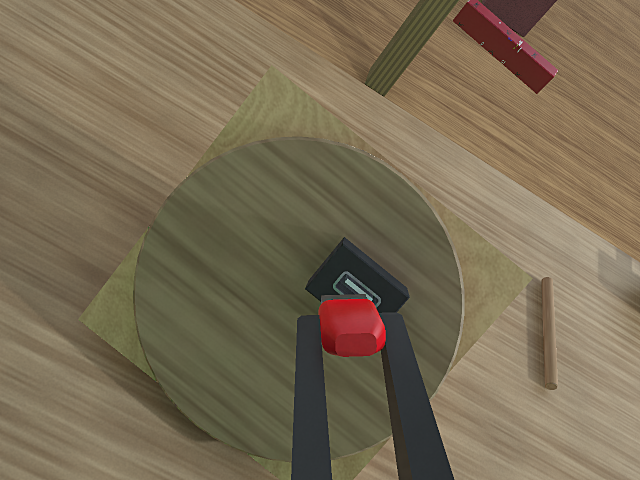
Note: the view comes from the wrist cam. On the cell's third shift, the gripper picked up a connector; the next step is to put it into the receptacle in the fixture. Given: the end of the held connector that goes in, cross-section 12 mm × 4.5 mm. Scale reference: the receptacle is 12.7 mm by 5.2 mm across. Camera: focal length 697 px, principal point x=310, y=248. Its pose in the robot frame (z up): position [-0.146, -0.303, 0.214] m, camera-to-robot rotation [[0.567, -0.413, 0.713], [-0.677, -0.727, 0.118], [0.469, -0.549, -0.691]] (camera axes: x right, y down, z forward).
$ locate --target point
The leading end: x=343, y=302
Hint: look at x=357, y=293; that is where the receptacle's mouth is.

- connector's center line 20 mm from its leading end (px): x=349, y=323
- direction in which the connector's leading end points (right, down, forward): [-0.03, -0.18, 0.98]
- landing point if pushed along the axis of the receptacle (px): x=345, y=288
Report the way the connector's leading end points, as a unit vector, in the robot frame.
[0.76, 0.26, -0.60]
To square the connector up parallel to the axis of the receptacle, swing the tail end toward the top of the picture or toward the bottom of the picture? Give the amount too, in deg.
2 degrees up
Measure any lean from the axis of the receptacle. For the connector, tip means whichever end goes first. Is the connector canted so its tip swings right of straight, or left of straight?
Left
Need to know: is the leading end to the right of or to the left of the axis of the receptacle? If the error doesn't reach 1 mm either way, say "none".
left
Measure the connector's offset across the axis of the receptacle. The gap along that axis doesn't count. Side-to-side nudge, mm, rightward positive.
3.3 mm
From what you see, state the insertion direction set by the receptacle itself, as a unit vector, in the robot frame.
[0.81, 0.17, -0.57]
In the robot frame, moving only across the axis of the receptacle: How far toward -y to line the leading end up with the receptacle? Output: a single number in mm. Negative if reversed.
3.3
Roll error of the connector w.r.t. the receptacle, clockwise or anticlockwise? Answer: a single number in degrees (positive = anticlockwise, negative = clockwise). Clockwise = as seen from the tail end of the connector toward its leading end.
40
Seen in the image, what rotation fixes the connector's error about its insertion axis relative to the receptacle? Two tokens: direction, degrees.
clockwise 40
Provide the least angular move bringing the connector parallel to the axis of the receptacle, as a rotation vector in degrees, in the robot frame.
[-3, -3, -5]
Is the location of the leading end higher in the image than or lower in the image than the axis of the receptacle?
higher
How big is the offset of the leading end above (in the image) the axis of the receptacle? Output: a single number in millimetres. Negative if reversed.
1.3
